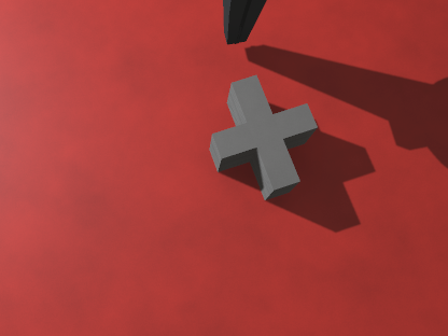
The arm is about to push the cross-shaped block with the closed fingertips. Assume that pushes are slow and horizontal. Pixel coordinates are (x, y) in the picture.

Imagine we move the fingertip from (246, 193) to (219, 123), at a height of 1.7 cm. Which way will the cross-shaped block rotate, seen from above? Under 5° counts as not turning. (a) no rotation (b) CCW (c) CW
c
